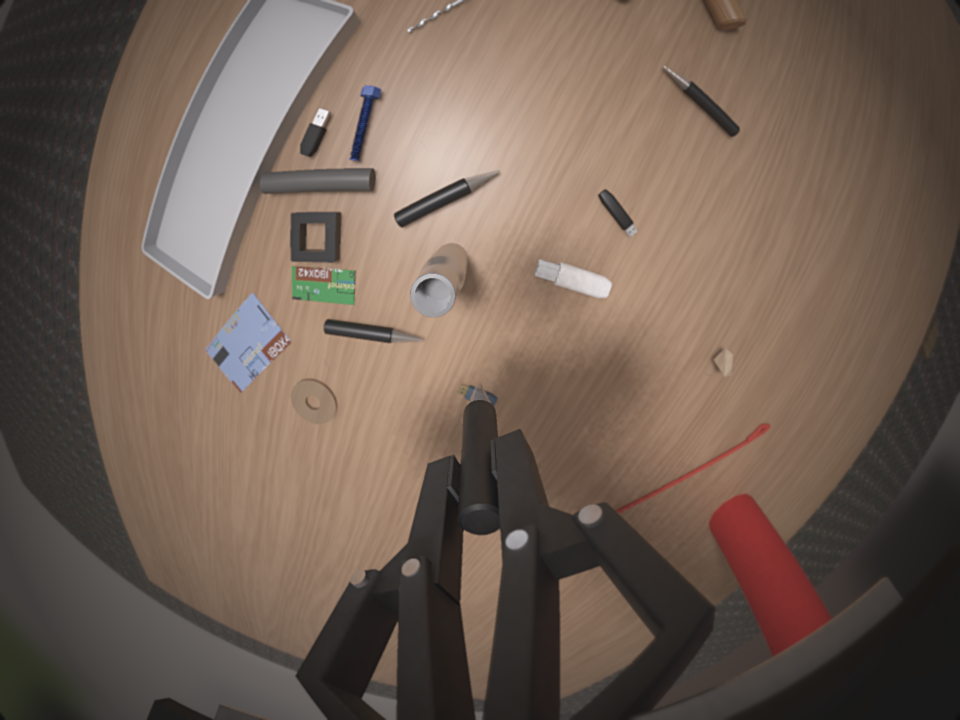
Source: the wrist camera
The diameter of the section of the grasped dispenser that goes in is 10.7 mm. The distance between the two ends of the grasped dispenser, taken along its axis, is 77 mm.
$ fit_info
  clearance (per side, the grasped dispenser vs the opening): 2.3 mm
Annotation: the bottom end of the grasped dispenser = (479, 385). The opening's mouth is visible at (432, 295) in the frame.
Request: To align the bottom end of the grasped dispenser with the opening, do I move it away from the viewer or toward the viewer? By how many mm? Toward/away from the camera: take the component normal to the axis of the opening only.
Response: 31.8 mm toward
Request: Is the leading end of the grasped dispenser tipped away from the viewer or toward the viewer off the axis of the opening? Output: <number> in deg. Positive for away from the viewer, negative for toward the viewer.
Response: 0
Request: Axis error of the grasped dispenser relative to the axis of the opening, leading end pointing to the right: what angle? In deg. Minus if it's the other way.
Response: 0
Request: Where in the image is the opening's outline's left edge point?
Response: (414, 292)
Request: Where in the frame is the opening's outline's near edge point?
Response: (435, 278)
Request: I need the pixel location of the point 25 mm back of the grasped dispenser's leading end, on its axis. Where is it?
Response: (479, 416)
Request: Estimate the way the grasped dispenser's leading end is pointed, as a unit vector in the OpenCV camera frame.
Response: [-0.01, -0.40, 0.92]
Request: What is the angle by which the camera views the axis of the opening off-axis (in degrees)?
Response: 15
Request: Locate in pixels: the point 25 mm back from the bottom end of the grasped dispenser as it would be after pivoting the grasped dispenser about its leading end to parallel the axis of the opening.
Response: (479, 416)
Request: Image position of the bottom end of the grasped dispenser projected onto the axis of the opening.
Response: (428, 302)
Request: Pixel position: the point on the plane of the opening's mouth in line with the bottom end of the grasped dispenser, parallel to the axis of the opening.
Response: (479, 372)
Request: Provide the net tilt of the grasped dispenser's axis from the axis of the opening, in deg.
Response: 1
